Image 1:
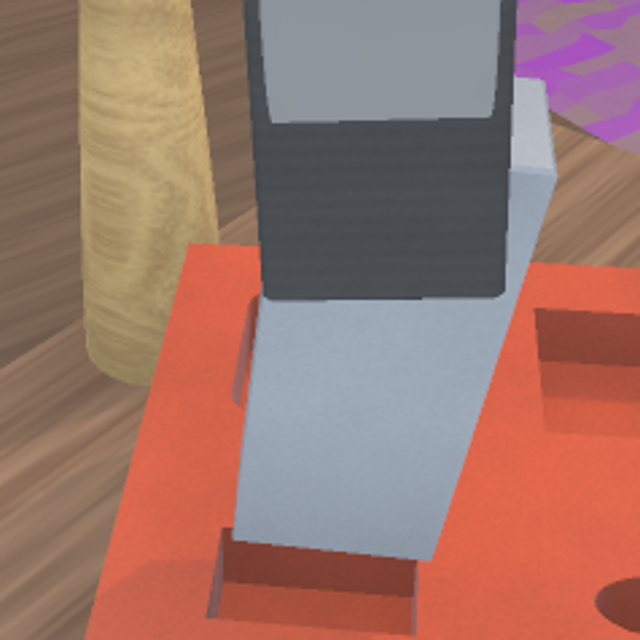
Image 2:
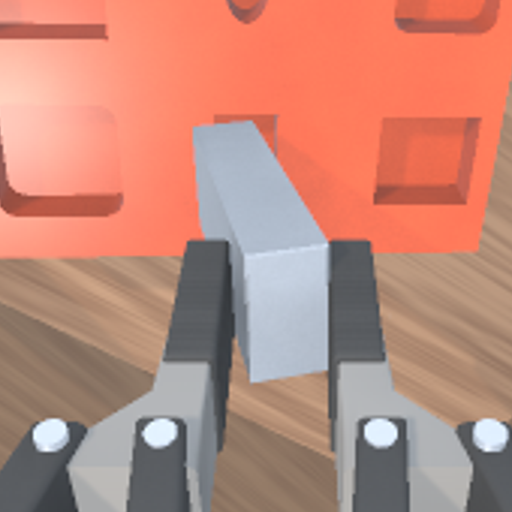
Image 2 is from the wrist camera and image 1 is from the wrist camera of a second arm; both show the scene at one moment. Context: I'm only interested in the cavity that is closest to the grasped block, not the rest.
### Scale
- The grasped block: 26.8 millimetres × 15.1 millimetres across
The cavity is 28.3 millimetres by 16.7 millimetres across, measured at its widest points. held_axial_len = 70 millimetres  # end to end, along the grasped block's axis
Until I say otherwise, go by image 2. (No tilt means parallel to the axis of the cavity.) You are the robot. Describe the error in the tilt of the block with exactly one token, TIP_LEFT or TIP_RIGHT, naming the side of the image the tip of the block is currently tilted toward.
TIP_LEFT

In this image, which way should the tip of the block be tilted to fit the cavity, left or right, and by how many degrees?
Right, 9 degrees

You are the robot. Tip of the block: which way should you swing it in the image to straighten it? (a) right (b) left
a

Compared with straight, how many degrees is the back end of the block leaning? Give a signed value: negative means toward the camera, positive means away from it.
-6°

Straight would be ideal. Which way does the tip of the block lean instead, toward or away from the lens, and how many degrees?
Away from the lens, 6°

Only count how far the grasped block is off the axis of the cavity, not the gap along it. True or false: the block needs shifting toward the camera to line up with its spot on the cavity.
False

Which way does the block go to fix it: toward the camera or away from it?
Away from the camera, 2 mm.

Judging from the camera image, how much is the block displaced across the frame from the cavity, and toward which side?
5 mm toward the left

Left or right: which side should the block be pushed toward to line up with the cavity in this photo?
right

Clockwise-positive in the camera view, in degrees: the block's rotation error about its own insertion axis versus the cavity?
-3°

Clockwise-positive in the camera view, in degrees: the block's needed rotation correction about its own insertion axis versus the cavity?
3°
